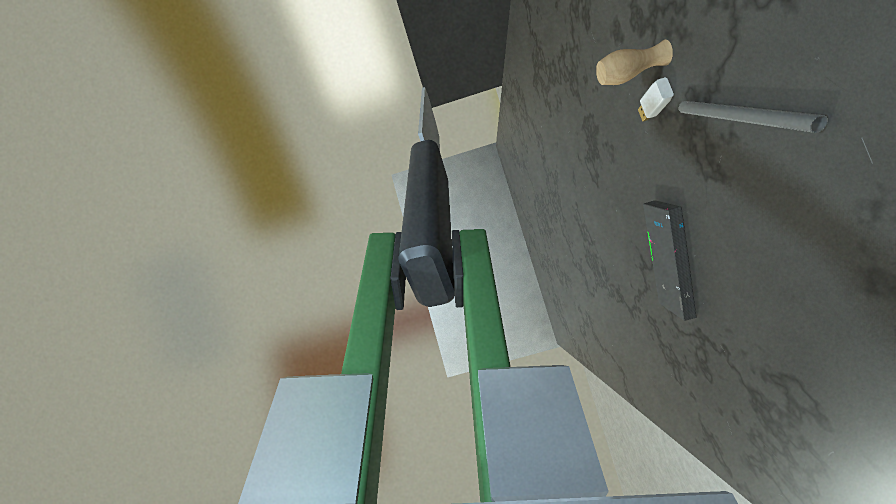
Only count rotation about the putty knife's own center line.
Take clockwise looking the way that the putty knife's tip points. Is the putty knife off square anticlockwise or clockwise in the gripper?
anticlockwise
